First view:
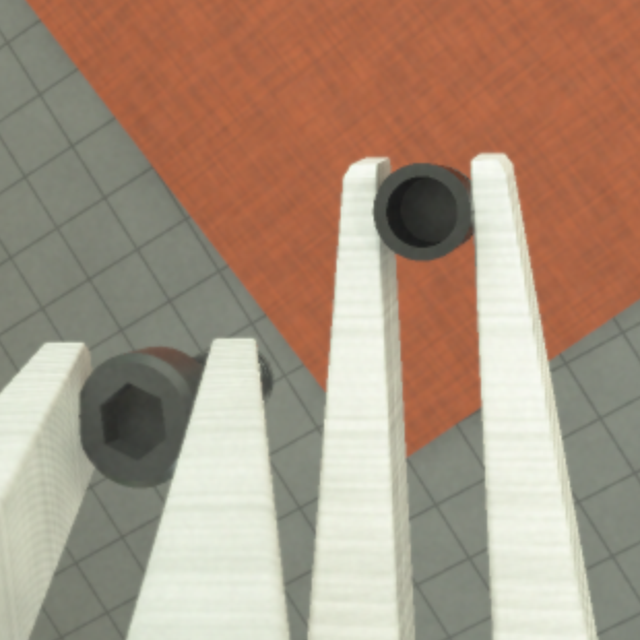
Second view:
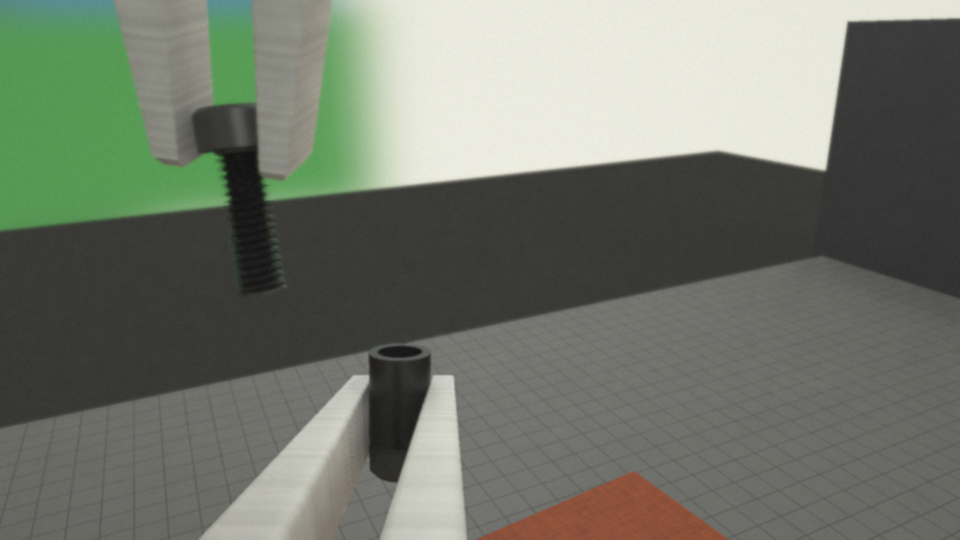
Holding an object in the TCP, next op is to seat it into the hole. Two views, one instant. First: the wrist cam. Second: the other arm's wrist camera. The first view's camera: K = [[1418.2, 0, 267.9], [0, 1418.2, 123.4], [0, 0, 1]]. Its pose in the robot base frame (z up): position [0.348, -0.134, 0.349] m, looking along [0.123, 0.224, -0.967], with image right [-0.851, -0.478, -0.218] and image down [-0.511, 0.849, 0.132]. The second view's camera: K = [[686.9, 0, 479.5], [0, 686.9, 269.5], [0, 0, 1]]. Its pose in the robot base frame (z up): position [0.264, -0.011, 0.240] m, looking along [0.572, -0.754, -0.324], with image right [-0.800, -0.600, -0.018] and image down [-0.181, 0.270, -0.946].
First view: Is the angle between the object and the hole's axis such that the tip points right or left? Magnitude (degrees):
Right, 7°
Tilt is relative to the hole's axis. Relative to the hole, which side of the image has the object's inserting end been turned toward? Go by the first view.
Right
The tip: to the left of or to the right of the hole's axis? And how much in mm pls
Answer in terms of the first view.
Left, 18.7 mm
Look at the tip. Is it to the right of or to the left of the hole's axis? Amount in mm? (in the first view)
Left, 18.7 mm
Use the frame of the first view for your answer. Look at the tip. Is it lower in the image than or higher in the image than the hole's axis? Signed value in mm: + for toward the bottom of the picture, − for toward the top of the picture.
18.4
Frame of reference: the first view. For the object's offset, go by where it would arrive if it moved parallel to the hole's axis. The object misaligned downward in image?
Yes
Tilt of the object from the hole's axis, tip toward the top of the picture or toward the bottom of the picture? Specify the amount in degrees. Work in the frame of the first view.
0°
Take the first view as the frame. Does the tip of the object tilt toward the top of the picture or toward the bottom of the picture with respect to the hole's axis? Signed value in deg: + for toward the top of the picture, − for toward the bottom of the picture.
0
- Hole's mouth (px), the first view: (421, 212)
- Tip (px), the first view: (241, 379)
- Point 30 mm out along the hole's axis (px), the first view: (393, 218)
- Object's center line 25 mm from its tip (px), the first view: (151, 414)
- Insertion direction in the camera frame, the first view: [0.20, 0.04, 0.98]
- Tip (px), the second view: (262, 292)
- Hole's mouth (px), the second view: (400, 351)
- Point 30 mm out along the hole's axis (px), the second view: (400, 191)
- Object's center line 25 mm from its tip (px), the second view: (237, 135)
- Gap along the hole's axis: 14.2 mm
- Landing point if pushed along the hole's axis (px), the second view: (264, 377)
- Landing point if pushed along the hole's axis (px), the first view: (267, 363)
